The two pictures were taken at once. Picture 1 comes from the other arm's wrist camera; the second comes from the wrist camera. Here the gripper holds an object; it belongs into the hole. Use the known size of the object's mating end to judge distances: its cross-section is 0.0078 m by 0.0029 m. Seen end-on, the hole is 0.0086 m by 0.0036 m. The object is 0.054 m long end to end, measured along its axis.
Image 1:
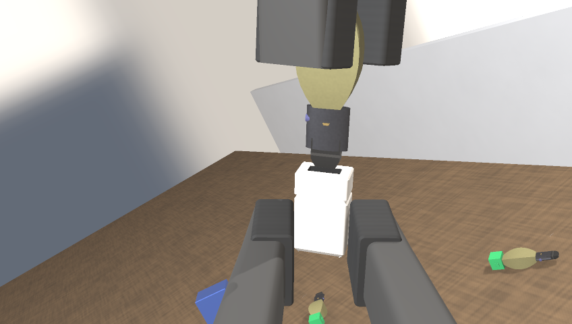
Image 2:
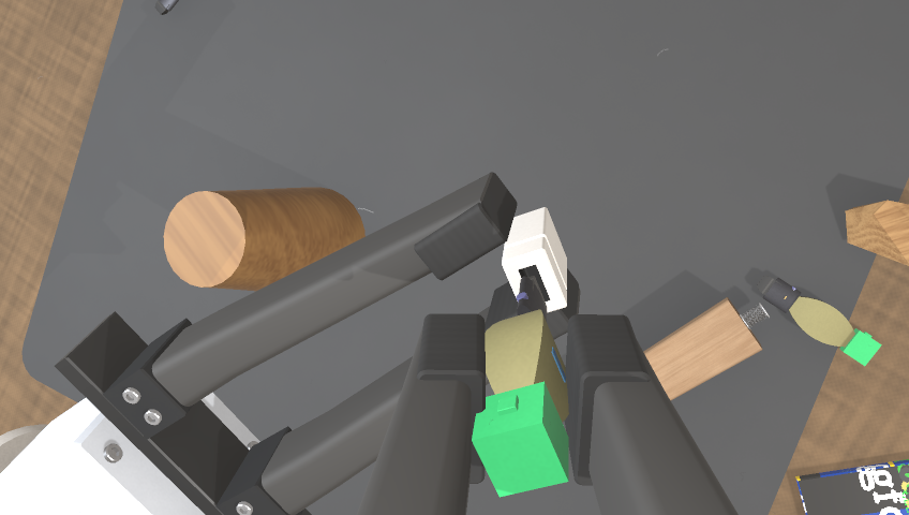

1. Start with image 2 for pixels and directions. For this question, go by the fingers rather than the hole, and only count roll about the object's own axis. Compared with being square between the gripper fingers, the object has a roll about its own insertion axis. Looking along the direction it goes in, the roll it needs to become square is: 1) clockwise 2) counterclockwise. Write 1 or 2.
1
